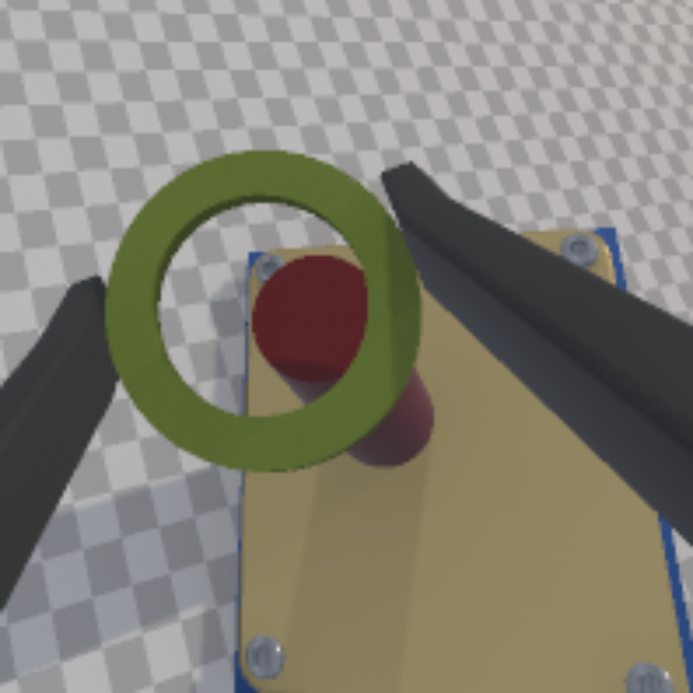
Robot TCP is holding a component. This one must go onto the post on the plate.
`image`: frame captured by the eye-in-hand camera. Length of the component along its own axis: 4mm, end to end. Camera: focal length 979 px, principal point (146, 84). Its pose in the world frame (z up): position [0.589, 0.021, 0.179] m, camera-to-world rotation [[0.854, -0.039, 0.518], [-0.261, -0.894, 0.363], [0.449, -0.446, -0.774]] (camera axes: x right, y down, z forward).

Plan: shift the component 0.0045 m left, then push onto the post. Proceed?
Not yet. That move goes the wrong way. Swing the component's tail end 5 deg left and 11 deg toward the top of the picture, pivoting on its leading end. Shift the component 0.0045 m right. Then slide it straight on.

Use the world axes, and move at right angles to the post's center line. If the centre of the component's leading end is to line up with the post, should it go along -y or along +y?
+y

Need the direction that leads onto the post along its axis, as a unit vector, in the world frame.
[0.69, -0.28, -0.67]

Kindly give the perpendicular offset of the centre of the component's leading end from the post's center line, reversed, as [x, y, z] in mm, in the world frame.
[3.9, 2.0, 3.1]

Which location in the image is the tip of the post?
(315, 316)

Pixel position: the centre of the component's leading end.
(262, 306)

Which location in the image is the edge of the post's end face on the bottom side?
(322, 382)

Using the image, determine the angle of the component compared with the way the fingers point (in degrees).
37 deg

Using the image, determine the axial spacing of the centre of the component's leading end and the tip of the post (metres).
0.0138 m

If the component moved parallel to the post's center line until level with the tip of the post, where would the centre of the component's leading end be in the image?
(287, 339)

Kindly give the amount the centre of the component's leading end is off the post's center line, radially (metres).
0.0054 m
